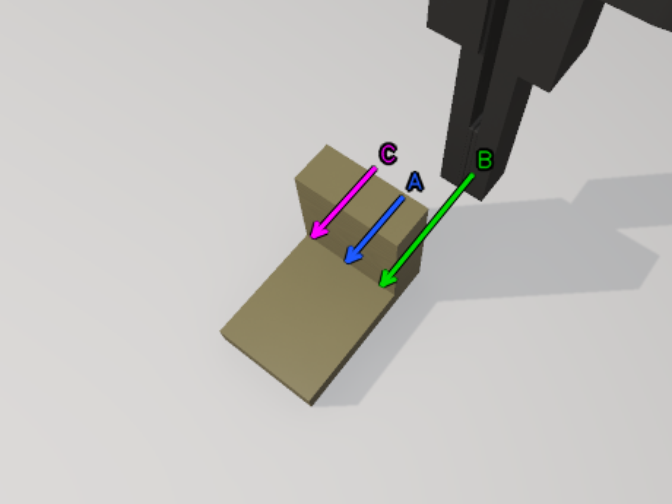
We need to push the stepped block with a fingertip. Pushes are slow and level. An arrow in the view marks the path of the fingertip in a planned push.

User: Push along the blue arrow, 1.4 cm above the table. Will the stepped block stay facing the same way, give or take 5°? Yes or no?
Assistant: Yes
